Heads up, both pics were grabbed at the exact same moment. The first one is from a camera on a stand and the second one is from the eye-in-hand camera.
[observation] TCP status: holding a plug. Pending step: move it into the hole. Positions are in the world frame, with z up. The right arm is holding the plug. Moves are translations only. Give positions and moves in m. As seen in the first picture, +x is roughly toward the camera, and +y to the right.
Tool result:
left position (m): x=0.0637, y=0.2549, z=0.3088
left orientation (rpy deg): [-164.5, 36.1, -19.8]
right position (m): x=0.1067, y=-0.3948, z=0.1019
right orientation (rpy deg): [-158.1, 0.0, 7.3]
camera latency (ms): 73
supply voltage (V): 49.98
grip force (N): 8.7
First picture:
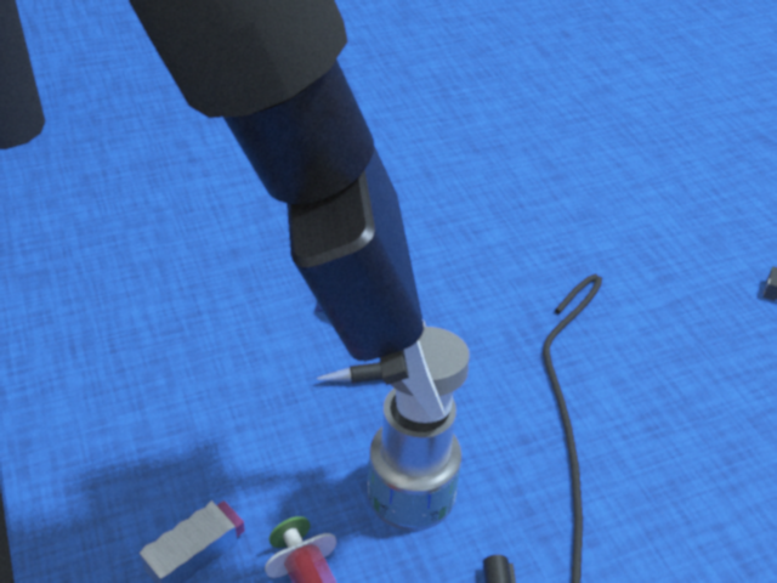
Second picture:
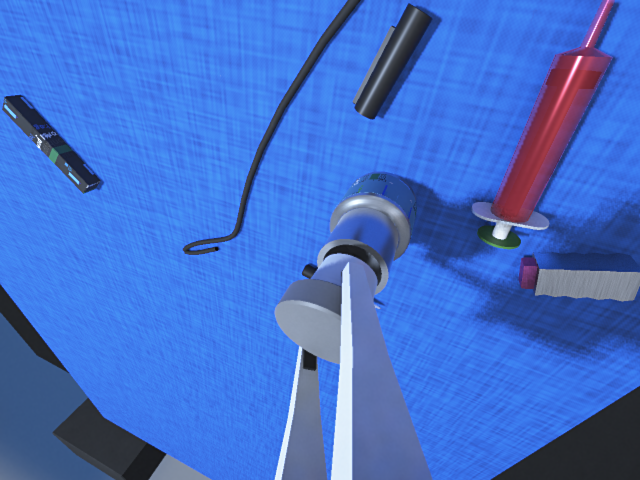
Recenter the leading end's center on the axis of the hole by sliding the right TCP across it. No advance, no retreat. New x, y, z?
x=0.1015, y=-0.3962, z=0.1019
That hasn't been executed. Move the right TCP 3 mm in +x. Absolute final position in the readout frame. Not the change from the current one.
x=0.1097, y=-0.3948, z=0.1019
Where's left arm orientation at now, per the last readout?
[-164.5, 36.1, -19.8]
